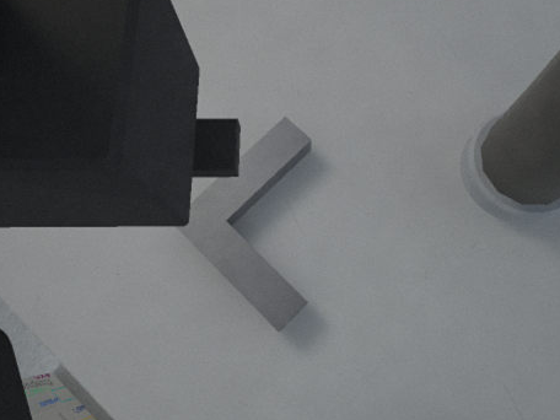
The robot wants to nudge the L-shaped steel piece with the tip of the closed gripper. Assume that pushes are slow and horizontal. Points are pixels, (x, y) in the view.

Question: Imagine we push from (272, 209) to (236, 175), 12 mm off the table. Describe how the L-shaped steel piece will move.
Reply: It slides, and turns counterclockwise by about 15° (seen from above).
